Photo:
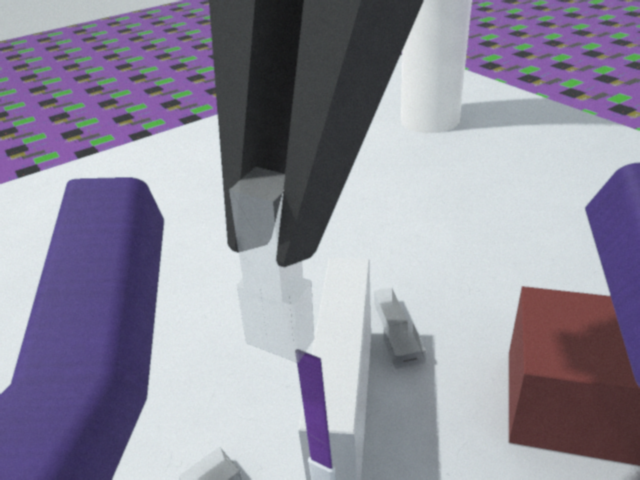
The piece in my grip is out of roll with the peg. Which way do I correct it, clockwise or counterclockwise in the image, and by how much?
Clockwise, by 3.0°.

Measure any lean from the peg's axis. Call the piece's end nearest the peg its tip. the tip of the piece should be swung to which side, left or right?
right

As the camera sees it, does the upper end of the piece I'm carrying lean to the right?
Yes

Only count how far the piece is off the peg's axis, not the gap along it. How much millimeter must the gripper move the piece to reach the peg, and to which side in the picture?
7 mm to the right

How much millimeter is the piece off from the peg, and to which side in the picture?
7 mm to the left

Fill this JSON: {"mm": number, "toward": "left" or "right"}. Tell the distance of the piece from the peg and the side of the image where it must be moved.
{"mm": 7, "toward": "right"}

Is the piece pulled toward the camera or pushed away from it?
pushed
